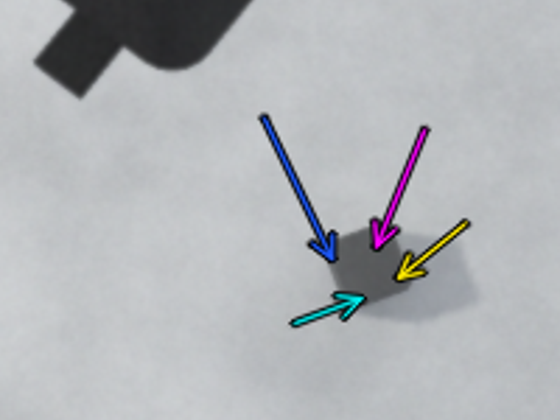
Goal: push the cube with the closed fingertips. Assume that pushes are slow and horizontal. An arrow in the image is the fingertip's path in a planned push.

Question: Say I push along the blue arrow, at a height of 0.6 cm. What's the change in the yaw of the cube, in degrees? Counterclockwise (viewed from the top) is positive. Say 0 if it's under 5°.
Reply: 25
